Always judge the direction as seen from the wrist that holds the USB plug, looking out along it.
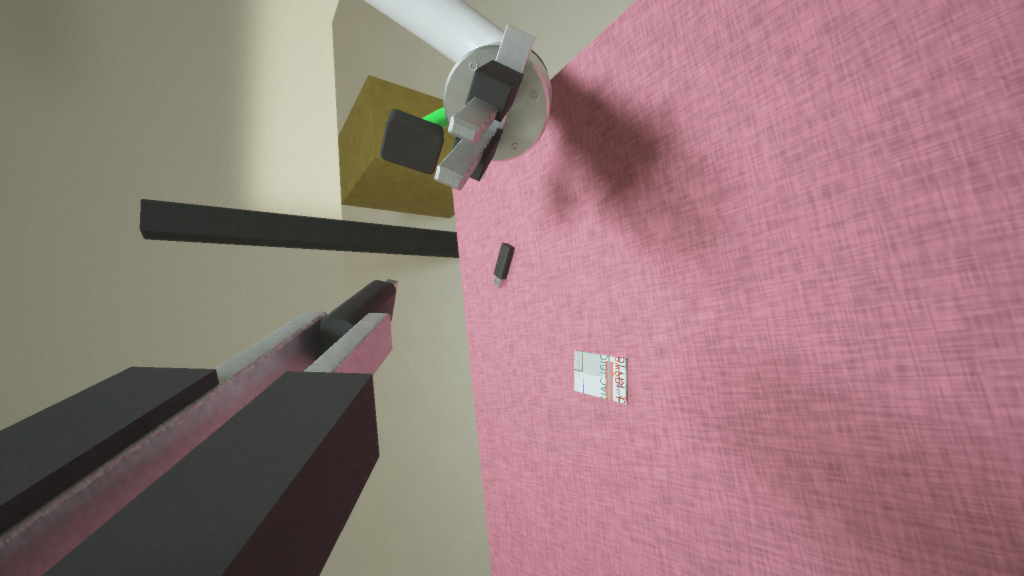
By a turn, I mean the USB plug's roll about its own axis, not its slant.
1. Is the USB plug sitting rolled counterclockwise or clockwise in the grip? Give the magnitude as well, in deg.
Clockwise, 12°
